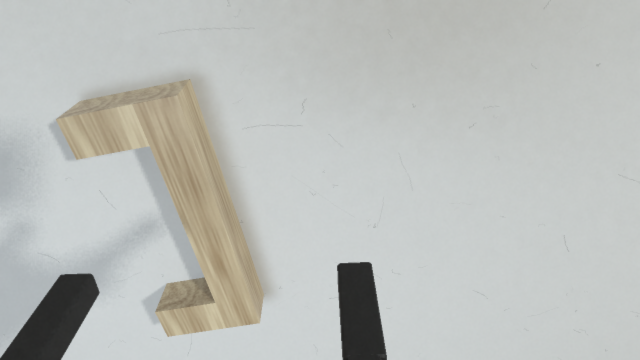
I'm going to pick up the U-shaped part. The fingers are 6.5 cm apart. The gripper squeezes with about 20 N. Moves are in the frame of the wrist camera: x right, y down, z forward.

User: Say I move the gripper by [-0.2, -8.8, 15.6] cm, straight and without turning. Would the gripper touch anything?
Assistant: Yes

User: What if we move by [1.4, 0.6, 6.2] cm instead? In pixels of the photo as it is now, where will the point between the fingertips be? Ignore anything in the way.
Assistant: [286, 260]

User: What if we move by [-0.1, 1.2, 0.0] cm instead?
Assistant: [213, 323]

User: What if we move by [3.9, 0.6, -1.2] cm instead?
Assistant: [364, 313]

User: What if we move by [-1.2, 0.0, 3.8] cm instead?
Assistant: [207, 255]

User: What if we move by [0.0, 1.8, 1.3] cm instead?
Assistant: [226, 330]

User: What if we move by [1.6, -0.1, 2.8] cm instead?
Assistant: [283, 257]
